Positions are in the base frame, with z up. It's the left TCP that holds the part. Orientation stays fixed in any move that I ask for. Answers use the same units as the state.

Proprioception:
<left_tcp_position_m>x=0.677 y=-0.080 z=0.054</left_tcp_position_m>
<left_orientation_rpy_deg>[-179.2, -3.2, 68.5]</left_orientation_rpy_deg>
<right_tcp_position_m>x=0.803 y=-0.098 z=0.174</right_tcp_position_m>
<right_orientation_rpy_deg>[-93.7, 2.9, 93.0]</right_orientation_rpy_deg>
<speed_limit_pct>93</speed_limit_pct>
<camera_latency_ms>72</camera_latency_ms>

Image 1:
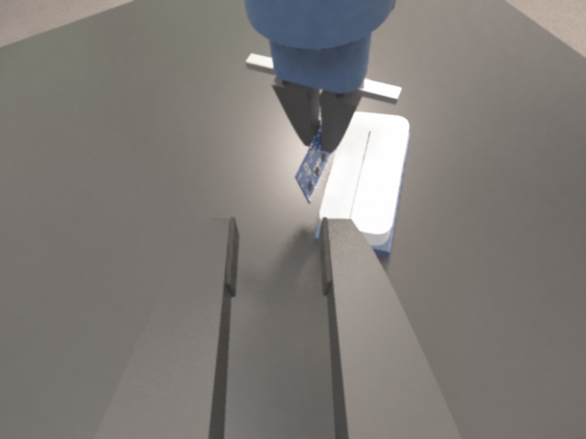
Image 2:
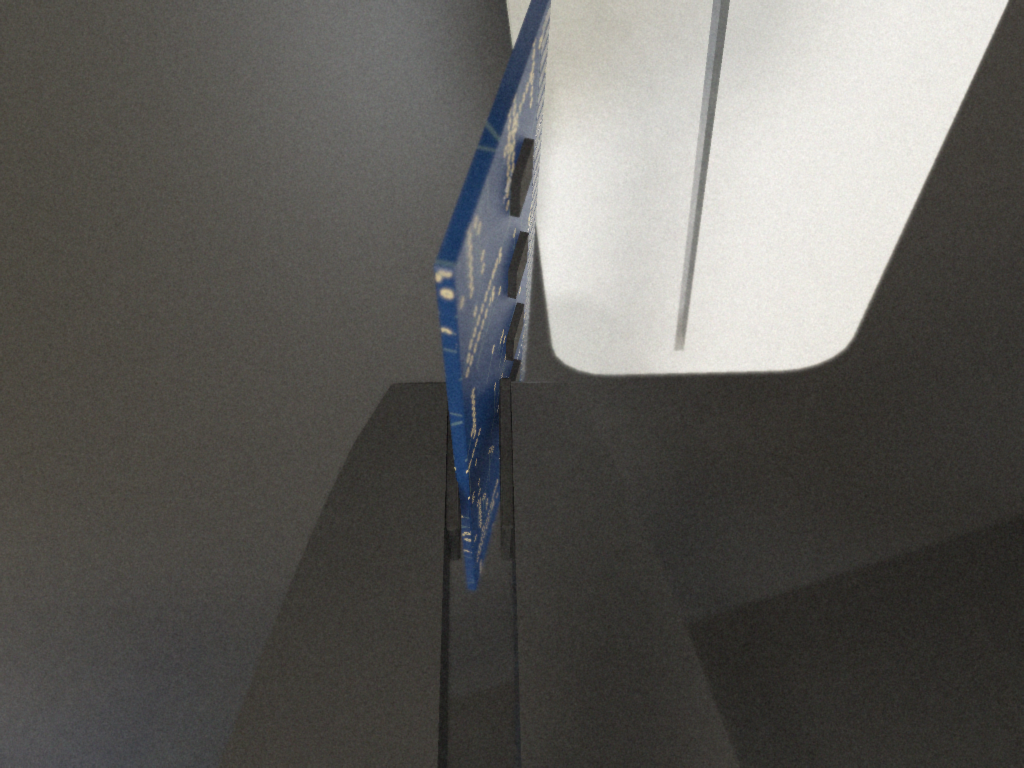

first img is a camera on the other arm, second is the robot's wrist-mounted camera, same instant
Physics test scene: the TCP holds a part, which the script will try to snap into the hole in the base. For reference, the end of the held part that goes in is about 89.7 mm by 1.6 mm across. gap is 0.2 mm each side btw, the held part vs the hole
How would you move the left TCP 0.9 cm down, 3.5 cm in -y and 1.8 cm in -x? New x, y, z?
x=0.659 y=-0.115 z=0.045
